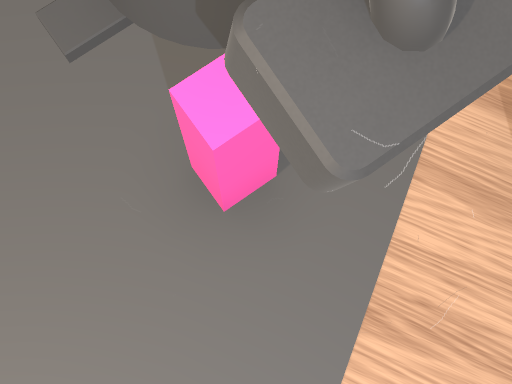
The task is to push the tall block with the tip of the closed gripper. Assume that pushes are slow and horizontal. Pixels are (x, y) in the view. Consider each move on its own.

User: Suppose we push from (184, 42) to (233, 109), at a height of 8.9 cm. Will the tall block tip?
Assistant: Yes

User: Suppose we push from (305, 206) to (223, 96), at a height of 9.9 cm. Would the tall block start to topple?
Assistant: Yes.
